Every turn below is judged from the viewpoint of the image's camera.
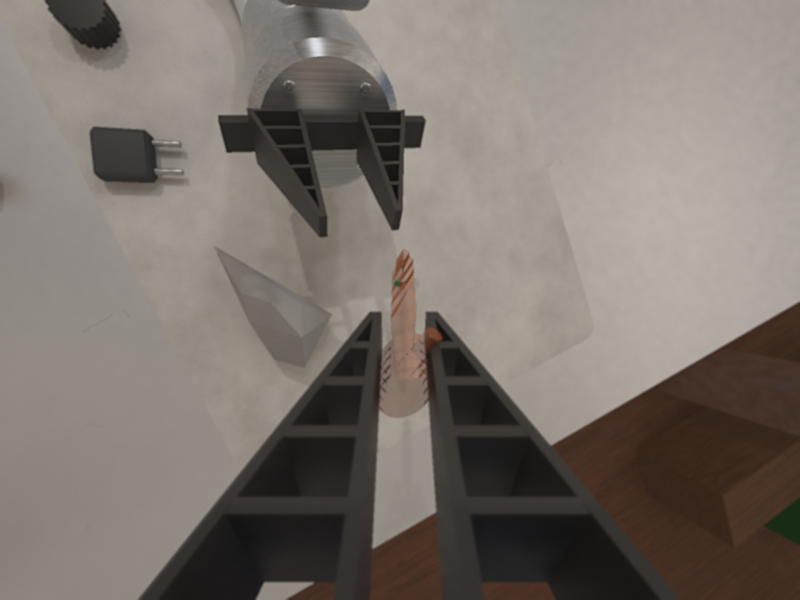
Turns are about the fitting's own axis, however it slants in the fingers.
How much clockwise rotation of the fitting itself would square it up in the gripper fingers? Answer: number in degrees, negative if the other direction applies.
-29.9
